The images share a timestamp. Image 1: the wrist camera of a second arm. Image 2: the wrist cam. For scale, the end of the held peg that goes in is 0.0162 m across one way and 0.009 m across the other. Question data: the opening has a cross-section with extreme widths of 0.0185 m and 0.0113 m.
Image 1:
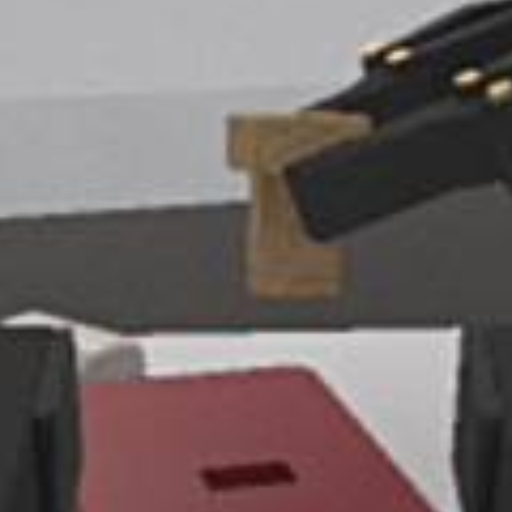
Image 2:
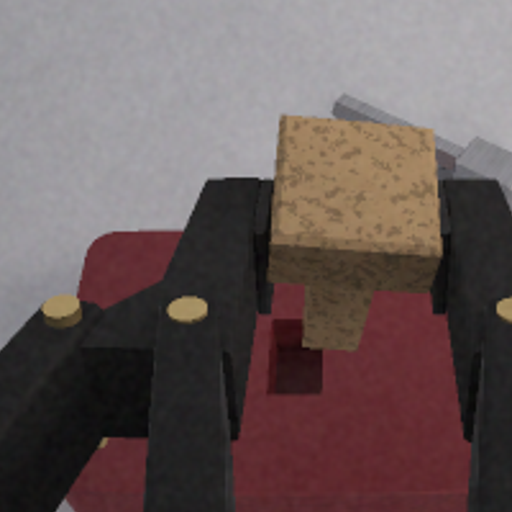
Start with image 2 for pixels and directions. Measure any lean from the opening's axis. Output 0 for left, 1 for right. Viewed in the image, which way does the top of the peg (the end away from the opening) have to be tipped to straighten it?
0

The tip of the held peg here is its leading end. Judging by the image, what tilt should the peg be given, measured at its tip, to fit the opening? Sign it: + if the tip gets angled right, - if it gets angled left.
9°

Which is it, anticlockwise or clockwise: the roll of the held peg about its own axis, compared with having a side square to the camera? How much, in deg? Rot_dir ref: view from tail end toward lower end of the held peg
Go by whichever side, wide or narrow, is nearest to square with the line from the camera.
anticlockwise, 9°

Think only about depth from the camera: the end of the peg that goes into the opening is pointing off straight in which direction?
Away from the camera

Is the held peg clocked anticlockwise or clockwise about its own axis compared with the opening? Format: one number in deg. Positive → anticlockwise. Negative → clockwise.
0

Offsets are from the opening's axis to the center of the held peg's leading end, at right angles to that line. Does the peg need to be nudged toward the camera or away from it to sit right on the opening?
Away from it

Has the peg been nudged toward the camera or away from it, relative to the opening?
Toward it
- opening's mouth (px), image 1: (248, 475)
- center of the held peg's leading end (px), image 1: (292, 295)
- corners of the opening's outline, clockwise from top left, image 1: (196, 469), (284, 460), (300, 482), (209, 492)
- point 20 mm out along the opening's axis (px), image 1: (248, 382)
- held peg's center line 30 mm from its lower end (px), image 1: (295, 143)
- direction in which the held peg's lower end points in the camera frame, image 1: [-0.02, 0.98, 0.19]
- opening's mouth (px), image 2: (295, 356)
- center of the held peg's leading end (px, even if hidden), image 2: (330, 309)
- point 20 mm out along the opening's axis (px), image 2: (286, 301)
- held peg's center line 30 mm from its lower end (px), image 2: (353, 202)
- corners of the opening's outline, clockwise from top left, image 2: (271, 319), (323, 318), (321, 395), (266, 395)
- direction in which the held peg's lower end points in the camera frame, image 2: [-0.12, 0.59, 0.80]
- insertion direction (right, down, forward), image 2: [0.05, 0.64, 0.76]
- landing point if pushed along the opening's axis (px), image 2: (340, 404)
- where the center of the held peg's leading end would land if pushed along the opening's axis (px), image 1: (290, 451)

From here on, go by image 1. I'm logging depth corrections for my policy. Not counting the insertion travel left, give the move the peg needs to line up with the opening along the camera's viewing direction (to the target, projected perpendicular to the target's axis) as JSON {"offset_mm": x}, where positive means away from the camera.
{"offset_mm": -12}

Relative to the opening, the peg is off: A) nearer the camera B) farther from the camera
B
